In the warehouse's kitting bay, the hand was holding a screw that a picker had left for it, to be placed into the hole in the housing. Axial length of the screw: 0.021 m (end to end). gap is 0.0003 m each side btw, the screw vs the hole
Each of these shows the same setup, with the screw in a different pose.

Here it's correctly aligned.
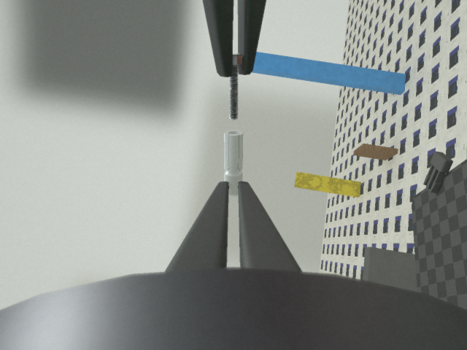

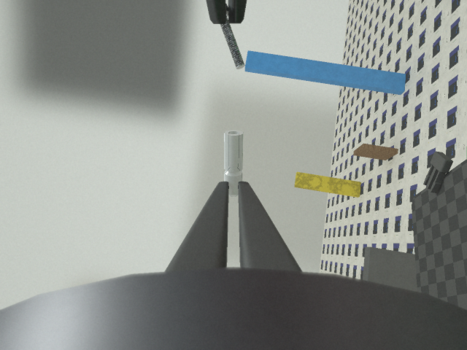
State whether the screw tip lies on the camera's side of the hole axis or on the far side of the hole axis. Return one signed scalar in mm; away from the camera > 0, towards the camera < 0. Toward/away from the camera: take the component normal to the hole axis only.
-2.8
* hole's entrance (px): [233, 132]
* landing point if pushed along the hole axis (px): [240, 135]
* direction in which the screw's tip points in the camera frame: [0.34, 0.94, -0.07]

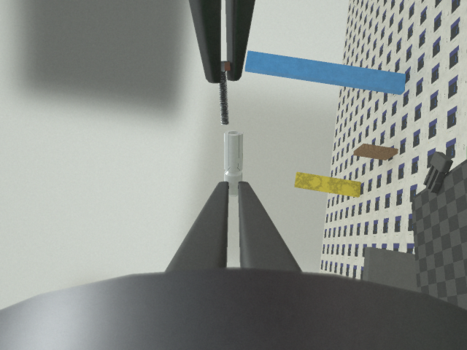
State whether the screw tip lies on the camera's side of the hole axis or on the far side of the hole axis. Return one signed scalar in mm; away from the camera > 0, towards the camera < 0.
1.3
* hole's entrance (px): [233, 132]
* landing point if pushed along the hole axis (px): [225, 131]
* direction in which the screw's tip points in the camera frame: [0.05, 0.93, 0.35]

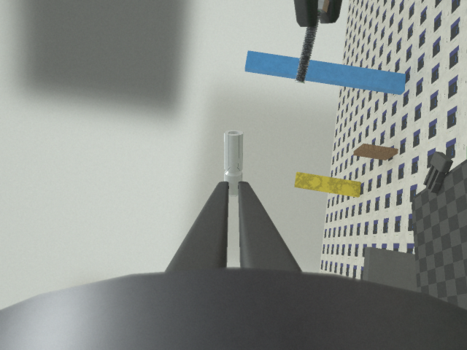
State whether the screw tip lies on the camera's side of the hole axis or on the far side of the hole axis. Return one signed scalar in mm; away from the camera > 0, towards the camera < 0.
-19.1
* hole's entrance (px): [233, 132]
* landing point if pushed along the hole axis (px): [294, 153]
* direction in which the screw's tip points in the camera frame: [-0.18, 0.95, 0.25]

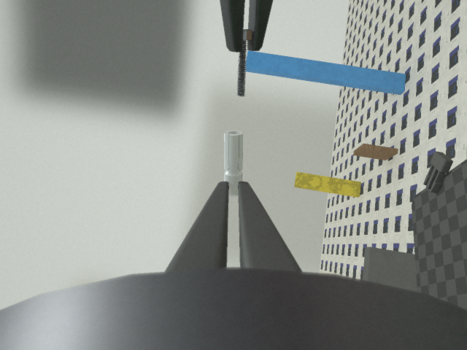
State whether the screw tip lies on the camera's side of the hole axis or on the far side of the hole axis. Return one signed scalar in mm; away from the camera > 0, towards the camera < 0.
2.7
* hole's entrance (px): [233, 132]
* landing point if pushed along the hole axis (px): [240, 130]
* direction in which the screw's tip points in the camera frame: [-0.04, 0.93, 0.38]

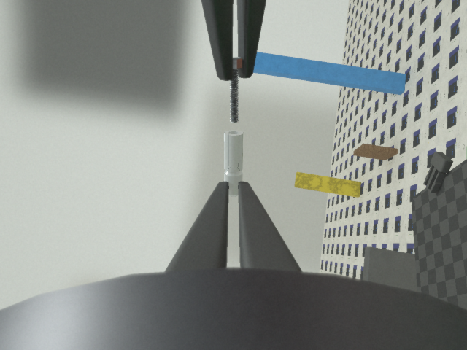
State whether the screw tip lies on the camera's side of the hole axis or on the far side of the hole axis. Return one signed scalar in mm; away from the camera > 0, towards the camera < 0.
0.2
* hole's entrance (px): [233, 132]
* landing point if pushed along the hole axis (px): [234, 132]
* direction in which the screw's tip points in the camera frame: [0.01, 0.91, 0.41]

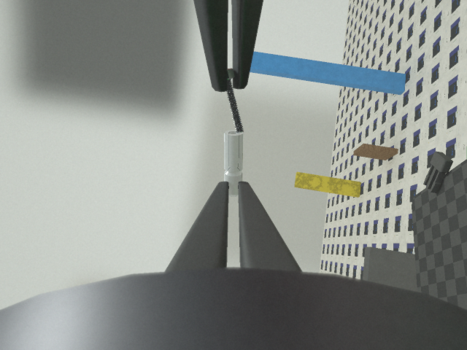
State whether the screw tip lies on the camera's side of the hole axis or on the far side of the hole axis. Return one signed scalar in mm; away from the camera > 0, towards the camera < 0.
-2.7
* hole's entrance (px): [233, 132]
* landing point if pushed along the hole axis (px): [240, 135]
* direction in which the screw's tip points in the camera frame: [0.25, 0.95, 0.20]

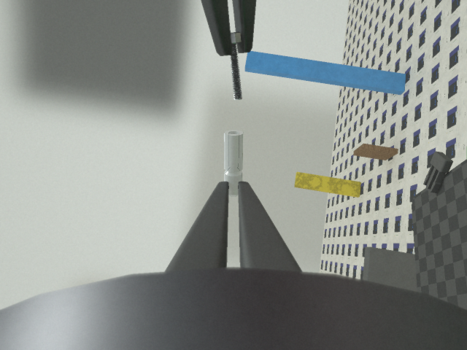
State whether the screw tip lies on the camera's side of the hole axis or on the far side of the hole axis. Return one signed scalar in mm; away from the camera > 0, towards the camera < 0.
1.5
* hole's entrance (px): [233, 132]
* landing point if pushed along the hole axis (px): [238, 131]
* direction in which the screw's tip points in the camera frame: [0.10, 0.92, 0.37]
